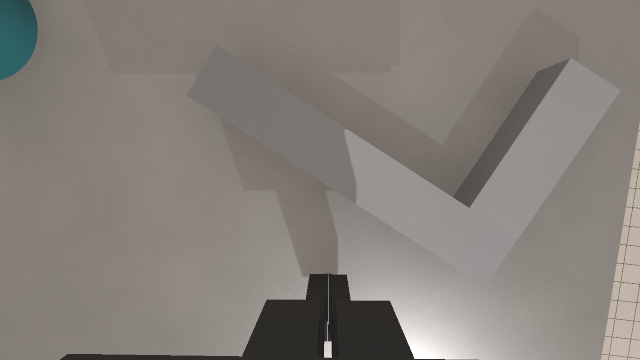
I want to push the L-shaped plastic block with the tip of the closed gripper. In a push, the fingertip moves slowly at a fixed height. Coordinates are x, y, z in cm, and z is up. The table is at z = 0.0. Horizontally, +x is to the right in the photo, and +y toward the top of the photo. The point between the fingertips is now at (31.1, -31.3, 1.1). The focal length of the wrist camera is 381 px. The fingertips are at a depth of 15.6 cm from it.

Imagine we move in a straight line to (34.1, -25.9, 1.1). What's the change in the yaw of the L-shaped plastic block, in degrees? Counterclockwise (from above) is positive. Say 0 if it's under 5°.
0

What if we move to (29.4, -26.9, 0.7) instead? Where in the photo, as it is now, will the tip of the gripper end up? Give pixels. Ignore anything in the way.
(286, 188)

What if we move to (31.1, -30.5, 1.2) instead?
(328, 277)
